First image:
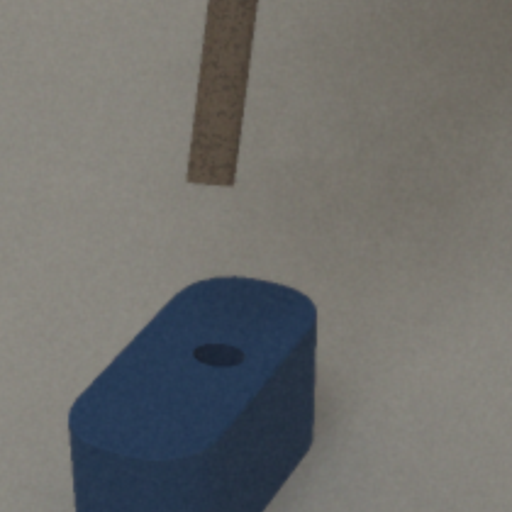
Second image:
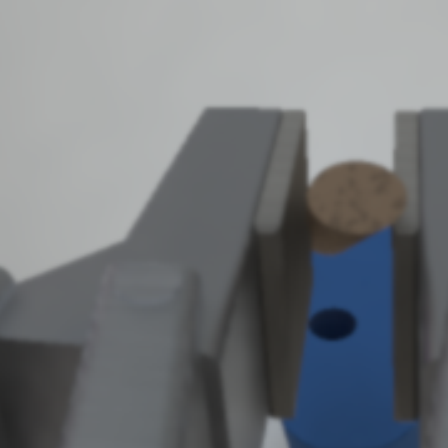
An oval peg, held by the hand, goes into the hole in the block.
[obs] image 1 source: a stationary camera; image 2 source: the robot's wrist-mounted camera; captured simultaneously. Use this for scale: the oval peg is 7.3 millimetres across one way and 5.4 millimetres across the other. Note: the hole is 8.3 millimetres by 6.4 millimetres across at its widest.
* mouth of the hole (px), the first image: [219, 355]
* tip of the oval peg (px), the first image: [209, 184]
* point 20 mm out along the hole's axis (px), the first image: [217, 242]
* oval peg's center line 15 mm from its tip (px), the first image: [223, 78]
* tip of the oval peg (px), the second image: [328, 237]
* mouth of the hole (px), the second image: [332, 324]
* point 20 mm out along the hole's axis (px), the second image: [325, 268]
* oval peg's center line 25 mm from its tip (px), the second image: [333, 230]
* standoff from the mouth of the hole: 29.3 mm
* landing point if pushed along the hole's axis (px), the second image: [339, 323]
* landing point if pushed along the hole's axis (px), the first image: [212, 354]

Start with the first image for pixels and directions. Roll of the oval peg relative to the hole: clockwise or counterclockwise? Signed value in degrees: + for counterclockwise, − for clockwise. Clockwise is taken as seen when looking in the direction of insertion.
-3

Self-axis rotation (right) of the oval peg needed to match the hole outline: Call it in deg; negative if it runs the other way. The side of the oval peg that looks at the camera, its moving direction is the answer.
3

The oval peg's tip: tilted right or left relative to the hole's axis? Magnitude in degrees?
8° left

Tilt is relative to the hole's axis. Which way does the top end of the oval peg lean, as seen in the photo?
Right

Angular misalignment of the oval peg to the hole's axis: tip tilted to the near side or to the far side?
near side

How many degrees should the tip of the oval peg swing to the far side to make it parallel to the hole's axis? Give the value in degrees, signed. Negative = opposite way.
28

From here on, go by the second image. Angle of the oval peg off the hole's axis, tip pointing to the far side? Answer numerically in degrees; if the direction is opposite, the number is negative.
29
